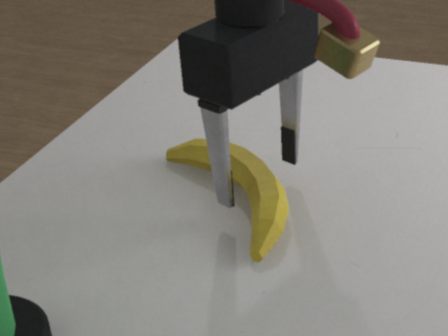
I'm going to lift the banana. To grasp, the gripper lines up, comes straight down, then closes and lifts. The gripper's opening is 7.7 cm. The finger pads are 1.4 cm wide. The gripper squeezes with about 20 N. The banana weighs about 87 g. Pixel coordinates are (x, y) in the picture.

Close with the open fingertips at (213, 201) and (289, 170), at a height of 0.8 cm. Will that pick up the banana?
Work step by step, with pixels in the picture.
Way in: clear.
The fingers overlap it by 1.9 cm from their tips.
Width at the pads: 3.3 cm
Once gripped, the pads press on it about 5° from head-on.
Weight: about 87 g
Center of mass: (243, 181), 1.1 cm horizontally from the middle of where it's gripped
The pads can hold that.
Answer: Yes.
